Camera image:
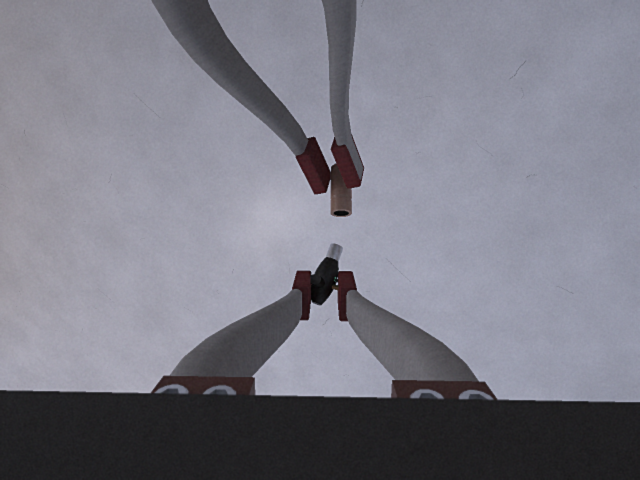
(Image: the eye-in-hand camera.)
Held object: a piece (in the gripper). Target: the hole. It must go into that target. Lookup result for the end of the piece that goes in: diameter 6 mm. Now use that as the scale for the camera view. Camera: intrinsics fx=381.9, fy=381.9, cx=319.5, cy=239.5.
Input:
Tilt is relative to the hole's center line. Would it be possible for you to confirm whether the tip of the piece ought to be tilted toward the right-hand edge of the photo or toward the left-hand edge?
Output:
It ought to be tilted toward the left-hand edge.

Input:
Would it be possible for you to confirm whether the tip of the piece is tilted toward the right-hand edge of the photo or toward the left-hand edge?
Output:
It is tilted toward the right-hand edge.

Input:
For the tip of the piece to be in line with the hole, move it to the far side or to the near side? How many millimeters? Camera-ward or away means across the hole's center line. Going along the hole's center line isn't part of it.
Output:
Far side, 0.3 mm

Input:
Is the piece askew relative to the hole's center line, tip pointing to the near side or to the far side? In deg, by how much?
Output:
Far side, 2 deg

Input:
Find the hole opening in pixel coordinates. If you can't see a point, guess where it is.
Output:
[341, 213]

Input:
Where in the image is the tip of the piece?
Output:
[336, 246]

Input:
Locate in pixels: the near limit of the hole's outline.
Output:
[341, 210]

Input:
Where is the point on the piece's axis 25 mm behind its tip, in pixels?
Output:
[317, 299]

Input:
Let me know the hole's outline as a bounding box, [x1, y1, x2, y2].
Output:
[333, 210, 348, 216]

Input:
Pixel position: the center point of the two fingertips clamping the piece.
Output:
[324, 286]

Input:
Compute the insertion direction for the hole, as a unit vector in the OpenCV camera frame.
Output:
[0.02, -0.95, 0.30]

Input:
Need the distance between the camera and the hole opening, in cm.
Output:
17.3 cm

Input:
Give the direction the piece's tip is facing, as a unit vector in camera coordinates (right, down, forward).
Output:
[0.33, -0.89, 0.31]

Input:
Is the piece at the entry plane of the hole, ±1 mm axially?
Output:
No

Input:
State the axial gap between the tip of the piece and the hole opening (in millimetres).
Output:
15.6 mm

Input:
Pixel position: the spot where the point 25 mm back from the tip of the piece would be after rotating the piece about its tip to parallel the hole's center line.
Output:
[336, 303]

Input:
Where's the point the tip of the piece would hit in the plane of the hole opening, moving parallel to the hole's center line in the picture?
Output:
[336, 213]
